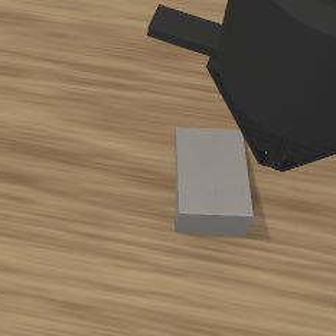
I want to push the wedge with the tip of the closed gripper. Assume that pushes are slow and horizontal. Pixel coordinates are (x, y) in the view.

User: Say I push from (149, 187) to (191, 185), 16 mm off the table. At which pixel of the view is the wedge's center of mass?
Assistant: (211, 188)

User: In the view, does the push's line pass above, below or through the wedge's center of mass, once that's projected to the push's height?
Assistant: Through it

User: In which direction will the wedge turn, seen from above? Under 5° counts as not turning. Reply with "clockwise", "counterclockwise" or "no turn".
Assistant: no turn
